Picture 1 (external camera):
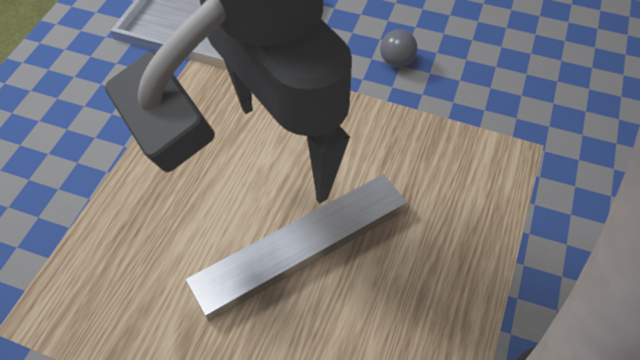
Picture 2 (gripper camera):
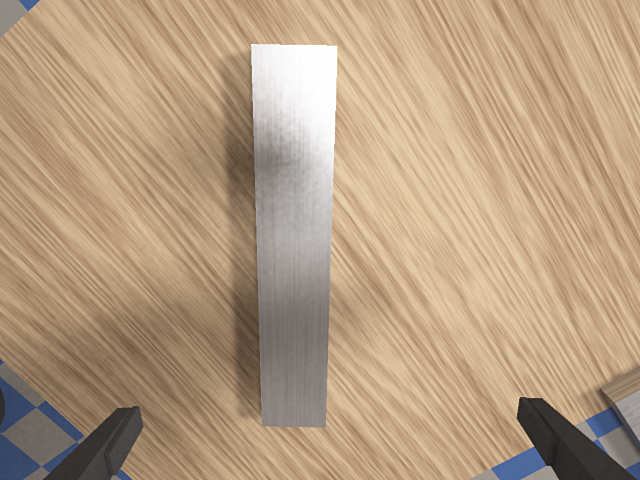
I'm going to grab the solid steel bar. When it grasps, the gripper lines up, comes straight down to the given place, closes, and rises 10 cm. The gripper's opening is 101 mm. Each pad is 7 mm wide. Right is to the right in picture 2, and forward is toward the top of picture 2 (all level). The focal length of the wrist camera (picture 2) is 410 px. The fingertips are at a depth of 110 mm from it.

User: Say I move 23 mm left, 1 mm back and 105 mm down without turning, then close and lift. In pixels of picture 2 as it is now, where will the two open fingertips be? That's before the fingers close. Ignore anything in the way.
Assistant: (182, 272) and (379, 266)

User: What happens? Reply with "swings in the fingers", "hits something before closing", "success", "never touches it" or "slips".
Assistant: never touches it

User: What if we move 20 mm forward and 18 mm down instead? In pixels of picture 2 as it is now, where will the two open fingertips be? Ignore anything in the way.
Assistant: (158, 319) and (499, 310)

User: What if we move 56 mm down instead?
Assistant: (200, 316) and (453, 310)

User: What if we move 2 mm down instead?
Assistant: (145, 410) and (513, 401)

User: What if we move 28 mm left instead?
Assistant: (37, 416) and (412, 407)
